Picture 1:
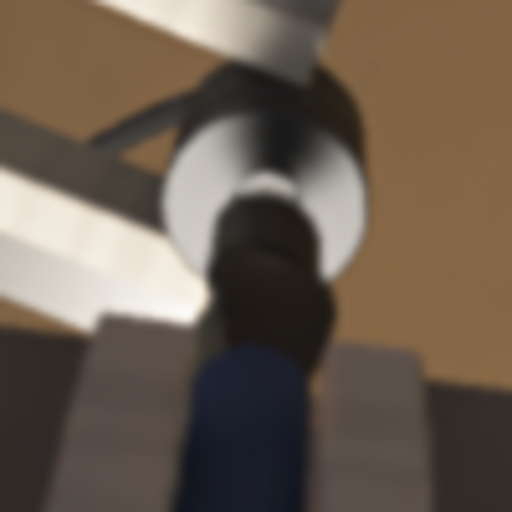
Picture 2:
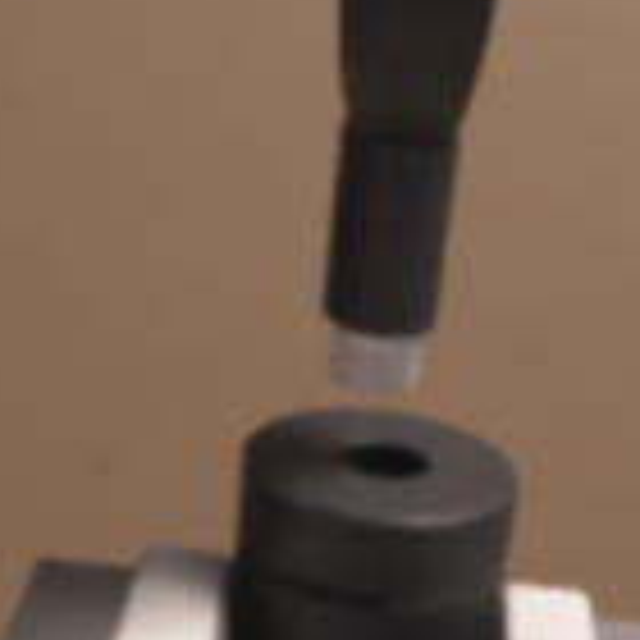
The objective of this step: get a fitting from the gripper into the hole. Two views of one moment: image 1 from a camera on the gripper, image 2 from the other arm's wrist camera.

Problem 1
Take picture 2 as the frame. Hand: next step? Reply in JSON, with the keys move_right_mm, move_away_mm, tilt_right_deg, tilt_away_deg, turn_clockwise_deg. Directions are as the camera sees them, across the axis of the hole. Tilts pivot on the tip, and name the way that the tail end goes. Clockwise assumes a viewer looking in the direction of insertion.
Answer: {"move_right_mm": 1.6, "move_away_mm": -0.1, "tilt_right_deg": 0, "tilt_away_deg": 0, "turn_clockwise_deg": 0}
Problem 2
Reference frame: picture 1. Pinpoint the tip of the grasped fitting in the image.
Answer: (269, 216)
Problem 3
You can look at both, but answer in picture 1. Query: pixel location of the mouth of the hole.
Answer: (265, 208)
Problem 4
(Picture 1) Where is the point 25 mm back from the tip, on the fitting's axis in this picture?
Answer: (259, 316)
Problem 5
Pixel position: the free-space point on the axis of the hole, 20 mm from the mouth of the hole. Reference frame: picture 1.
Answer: (257, 282)
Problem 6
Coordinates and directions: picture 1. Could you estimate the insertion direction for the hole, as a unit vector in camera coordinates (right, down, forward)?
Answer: [-0.06, -0.39, 0.92]
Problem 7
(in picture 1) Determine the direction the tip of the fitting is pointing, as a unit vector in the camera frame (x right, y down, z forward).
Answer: [-0.06, -0.39, 0.92]
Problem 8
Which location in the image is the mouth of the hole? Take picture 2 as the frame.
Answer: (383, 458)
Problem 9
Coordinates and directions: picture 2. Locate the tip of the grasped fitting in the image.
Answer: (371, 379)
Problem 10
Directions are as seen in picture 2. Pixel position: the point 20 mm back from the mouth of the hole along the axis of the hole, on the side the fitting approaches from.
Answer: (415, 203)
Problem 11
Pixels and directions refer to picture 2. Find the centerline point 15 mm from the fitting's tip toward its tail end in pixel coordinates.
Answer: (395, 181)
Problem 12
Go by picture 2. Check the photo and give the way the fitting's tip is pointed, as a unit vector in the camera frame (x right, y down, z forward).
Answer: [-0.16, 0.89, 0.43]
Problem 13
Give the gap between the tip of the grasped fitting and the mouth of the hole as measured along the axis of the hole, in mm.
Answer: 6.3
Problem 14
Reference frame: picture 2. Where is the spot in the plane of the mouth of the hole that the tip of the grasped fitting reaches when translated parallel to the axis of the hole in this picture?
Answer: (362, 455)
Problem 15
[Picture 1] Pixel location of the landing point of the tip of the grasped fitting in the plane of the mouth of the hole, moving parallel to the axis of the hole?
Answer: (272, 195)
